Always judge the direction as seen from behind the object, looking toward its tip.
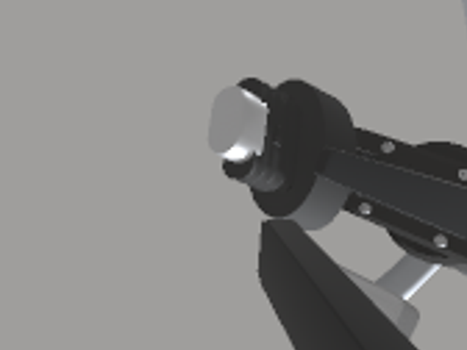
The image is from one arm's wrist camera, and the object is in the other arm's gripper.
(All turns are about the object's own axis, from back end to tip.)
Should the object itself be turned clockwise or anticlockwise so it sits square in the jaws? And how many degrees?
18° anticlockwise
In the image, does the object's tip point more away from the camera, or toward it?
Toward
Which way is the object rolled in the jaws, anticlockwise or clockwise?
Clockwise
